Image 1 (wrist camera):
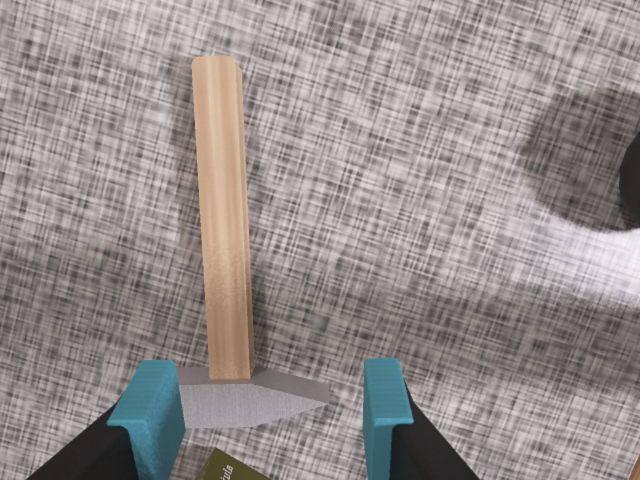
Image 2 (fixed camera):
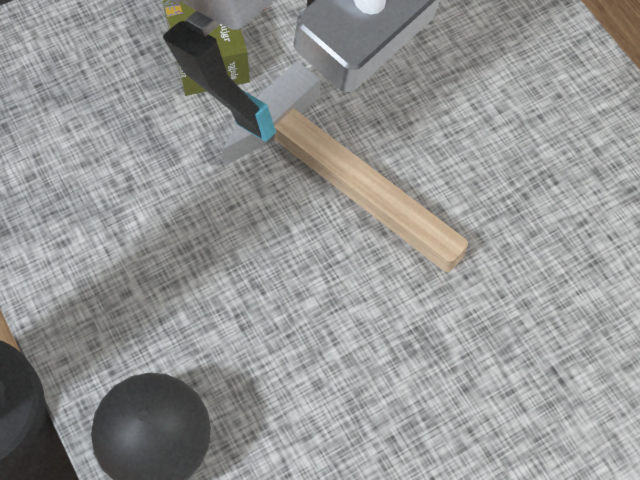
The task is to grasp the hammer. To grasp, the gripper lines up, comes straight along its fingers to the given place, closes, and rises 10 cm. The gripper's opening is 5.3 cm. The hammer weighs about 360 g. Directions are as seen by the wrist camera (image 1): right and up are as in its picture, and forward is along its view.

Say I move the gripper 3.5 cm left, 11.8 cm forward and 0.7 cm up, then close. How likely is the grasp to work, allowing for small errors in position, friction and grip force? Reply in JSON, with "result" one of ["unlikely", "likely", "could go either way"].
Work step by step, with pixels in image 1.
Open fingertips: (180, 311) and (278, 310)
Their height above the table: 1.0 cm
Way in: clear.
The fingers overlap it by 1.2 cm from their tips.
Width at the pads: 2.1 cm
Once gripped, the pads press on it head-on.
Weight: about 360 g
Center of mass: (227, 378)
The pads can hold that.
Answer: {"result": "likely"}
